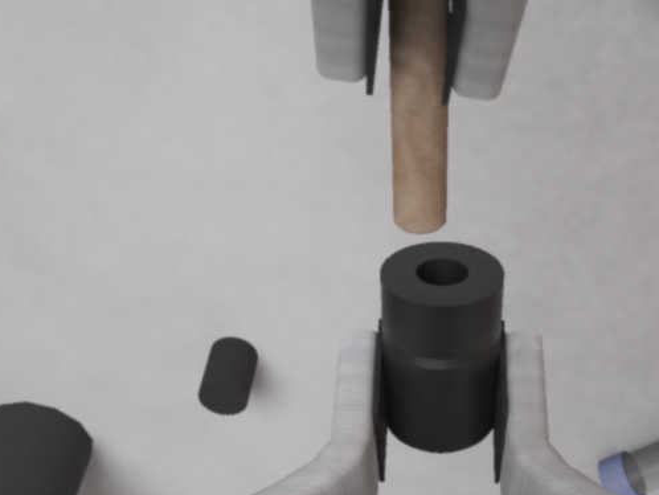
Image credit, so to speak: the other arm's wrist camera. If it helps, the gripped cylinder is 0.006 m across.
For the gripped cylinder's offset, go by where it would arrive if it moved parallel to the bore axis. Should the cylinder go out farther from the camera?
Yes

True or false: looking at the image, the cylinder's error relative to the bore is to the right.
False

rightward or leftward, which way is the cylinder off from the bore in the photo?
leftward
